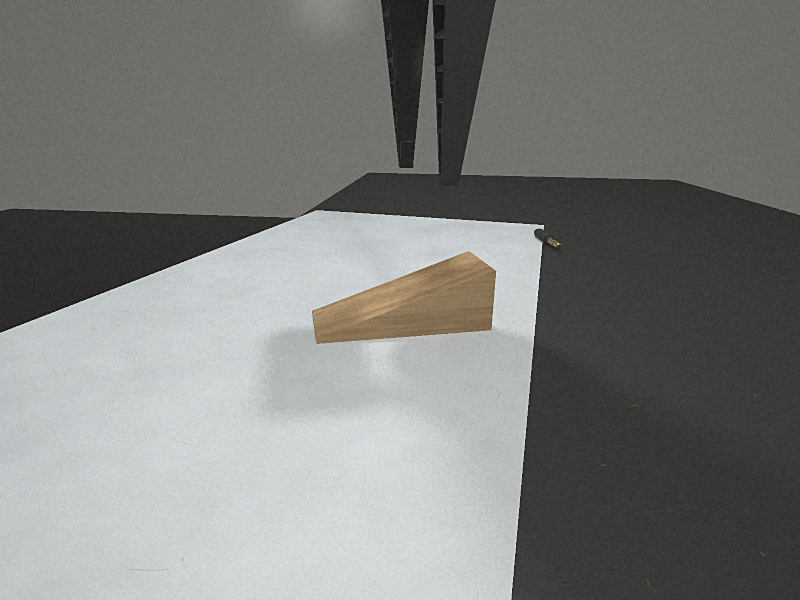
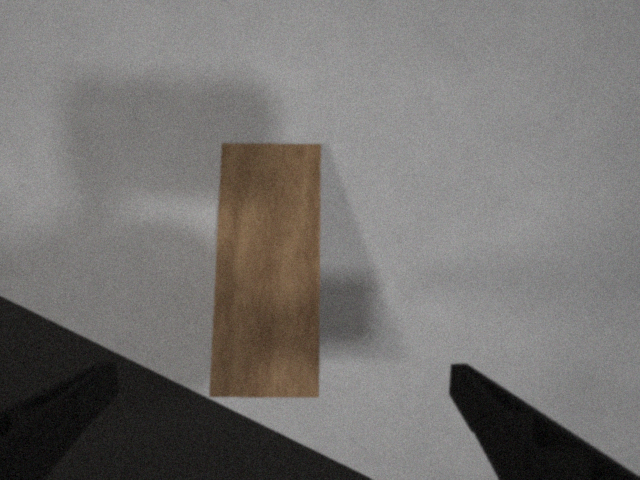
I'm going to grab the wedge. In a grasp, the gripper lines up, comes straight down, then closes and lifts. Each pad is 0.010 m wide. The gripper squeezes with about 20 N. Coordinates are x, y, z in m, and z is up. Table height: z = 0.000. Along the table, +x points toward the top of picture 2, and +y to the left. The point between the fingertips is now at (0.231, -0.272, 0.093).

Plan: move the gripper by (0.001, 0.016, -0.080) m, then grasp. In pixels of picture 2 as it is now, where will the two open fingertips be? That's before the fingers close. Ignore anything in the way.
(164, 294) and (363, 296)

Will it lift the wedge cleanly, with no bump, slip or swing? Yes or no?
Yes

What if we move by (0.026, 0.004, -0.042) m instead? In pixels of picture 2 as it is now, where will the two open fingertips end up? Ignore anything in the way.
(157, 258) and (408, 260)

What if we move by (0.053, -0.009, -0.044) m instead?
(186, 187) and (441, 190)
